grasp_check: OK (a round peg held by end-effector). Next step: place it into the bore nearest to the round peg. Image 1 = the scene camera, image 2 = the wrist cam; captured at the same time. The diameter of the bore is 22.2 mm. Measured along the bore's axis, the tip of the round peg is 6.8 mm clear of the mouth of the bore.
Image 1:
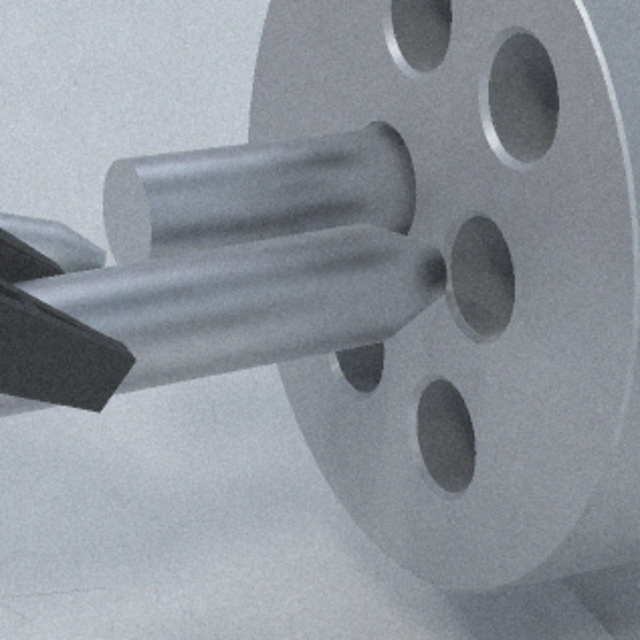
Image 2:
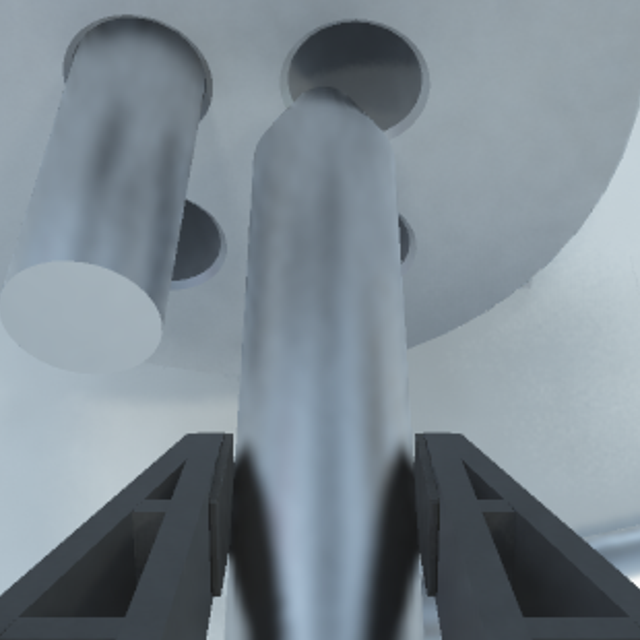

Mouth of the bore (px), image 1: (477, 277)
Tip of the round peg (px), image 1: (431, 271)
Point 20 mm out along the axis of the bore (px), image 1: (382, 291)
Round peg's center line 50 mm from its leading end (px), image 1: (189, 316)
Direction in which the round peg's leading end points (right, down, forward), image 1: [0.90, -0.20, 0.39]
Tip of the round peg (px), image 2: (324, 113)
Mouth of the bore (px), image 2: (354, 86)
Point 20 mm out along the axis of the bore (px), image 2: (352, 163)
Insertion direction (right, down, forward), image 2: [0.04, -0.76, 0.65]
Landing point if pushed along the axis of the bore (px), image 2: (325, 88)
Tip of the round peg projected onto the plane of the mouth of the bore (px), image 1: (463, 267)
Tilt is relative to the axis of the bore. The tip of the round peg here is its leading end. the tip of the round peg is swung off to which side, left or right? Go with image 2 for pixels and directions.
left
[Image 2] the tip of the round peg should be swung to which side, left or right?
right
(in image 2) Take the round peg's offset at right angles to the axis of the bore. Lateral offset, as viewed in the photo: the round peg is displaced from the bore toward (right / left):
Left
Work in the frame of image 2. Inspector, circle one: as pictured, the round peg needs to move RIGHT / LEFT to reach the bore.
Right
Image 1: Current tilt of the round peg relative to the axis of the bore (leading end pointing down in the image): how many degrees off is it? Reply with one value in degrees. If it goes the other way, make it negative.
-2
